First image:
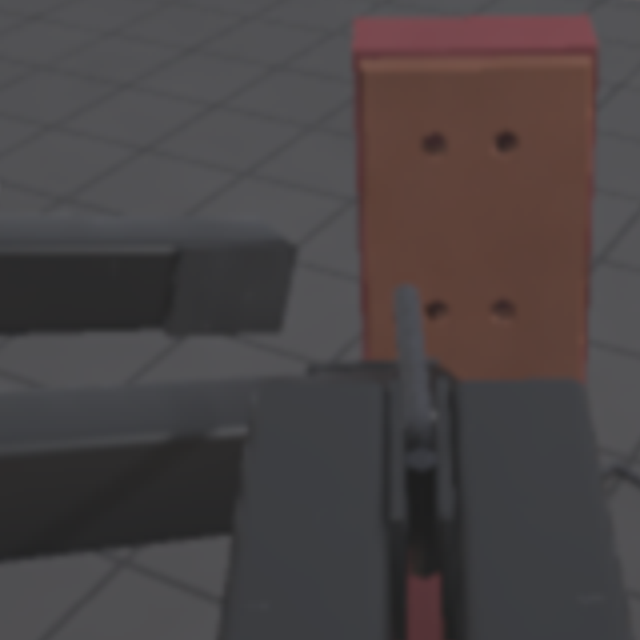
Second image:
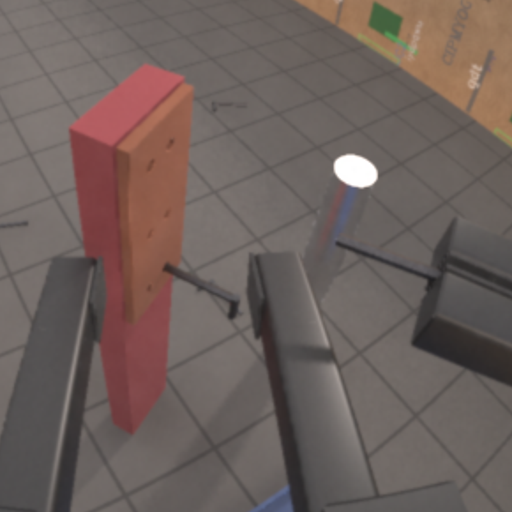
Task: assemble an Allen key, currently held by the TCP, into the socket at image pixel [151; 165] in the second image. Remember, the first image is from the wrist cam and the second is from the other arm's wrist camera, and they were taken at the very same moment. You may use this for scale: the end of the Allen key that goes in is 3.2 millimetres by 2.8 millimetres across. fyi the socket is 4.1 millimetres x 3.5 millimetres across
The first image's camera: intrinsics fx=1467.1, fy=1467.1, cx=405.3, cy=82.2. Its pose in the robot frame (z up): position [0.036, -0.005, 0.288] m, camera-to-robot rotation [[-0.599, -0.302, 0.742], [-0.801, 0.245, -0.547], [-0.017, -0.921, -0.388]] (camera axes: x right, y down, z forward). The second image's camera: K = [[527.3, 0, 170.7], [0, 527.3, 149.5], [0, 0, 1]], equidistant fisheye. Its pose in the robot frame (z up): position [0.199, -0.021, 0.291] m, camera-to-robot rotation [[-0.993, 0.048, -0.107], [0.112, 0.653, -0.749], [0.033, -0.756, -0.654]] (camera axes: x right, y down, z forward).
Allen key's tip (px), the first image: [405, 294]
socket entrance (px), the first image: [434, 145]
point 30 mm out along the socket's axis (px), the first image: [440, 246]
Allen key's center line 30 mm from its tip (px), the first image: [420, 463]
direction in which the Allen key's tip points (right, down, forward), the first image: [-0.05, -0.39, 0.92]
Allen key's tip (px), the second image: [337, 238]
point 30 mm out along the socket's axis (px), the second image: [254, 209]
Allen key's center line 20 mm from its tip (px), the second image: [417, 268]
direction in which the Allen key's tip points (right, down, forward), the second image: [-0.89, -0.33, 0.33]
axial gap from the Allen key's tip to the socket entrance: 51.8 mm
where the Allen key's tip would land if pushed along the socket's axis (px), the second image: [142, 157]
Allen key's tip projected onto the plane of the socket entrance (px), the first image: [404, 107]

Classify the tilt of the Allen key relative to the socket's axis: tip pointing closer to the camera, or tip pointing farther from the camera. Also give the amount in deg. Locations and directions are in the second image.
closer, 2°

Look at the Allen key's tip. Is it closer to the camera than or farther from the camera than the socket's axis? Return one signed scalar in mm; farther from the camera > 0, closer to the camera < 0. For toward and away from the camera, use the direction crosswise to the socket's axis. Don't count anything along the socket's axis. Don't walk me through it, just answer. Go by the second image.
-7.5

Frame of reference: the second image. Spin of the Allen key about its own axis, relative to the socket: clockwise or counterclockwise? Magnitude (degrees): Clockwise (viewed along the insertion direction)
Unclear from this view: somewhere between 16° clockwise and 29° counterclockwise. A closer look or another angle would help.

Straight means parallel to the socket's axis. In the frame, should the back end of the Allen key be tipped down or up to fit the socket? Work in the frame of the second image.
down

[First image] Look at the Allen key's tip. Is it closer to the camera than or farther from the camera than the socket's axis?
closer

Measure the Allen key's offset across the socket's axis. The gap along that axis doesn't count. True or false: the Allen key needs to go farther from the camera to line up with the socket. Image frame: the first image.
True

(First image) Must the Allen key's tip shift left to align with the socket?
no

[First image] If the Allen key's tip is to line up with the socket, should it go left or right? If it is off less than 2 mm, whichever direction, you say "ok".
right
